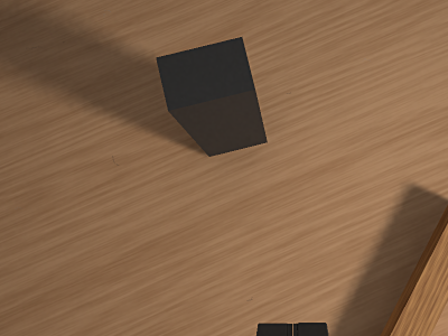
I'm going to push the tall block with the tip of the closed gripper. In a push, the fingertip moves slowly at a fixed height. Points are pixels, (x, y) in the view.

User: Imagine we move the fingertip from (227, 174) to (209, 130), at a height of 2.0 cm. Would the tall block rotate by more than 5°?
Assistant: Yes
